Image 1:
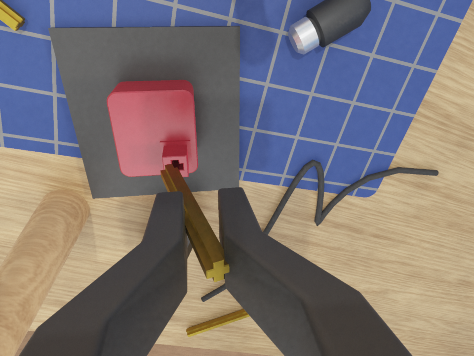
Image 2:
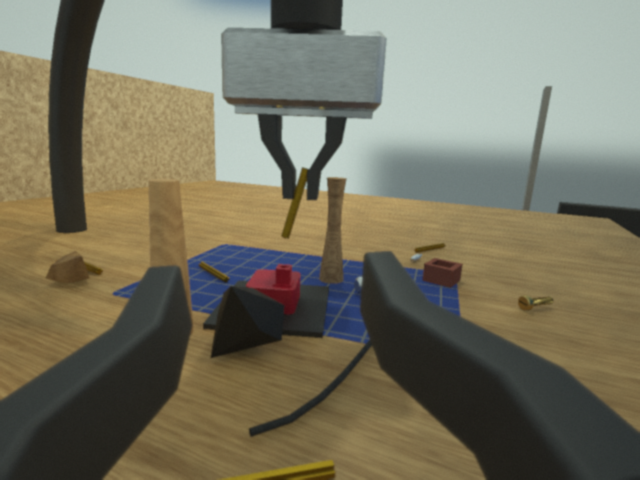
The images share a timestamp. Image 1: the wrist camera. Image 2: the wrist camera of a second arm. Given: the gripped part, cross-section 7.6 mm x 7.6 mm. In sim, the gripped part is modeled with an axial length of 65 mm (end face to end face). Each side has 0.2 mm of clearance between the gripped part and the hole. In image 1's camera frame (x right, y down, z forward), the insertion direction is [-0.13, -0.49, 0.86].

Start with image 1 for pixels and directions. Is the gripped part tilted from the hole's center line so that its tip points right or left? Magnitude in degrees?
Left, 15°
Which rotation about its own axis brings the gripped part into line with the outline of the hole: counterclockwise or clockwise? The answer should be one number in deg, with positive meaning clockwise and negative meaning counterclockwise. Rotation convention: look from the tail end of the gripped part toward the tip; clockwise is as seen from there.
0
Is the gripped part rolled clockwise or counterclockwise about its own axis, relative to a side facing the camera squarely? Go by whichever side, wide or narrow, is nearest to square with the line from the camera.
Clockwise
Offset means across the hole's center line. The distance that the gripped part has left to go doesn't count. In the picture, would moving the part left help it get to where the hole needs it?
No
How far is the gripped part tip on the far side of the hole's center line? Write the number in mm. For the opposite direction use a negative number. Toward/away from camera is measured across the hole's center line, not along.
-10
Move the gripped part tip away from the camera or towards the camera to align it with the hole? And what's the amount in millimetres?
Away, 10 mm
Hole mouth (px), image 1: [175, 167]
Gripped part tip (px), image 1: [169, 171]
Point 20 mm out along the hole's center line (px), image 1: [174, 186]
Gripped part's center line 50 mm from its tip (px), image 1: [203, 239]
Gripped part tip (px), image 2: [285, 237]
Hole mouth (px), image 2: [283, 266]
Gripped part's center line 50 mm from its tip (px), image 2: [301, 185]
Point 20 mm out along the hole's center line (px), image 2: [284, 245]
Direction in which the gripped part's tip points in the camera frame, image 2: [-0.30, 0.91, 0.26]
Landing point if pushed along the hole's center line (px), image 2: [284, 262]
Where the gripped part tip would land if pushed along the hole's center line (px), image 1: [171, 149]
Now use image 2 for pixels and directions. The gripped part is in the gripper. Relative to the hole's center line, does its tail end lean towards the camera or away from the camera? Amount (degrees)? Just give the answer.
Towards, 2°
